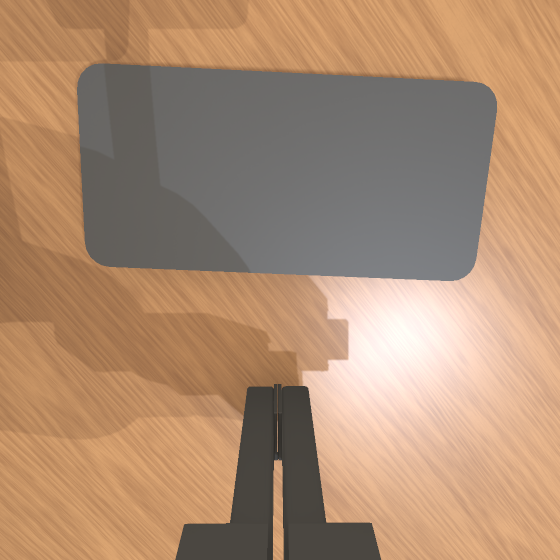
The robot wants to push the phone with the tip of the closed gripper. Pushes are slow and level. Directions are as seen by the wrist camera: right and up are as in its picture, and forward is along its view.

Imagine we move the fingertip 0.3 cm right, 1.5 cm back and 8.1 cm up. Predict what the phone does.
It slides along with almost no turn.

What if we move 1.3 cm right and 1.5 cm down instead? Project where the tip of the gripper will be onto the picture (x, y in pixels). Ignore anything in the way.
(307, 440)

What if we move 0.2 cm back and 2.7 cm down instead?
(277, 469)
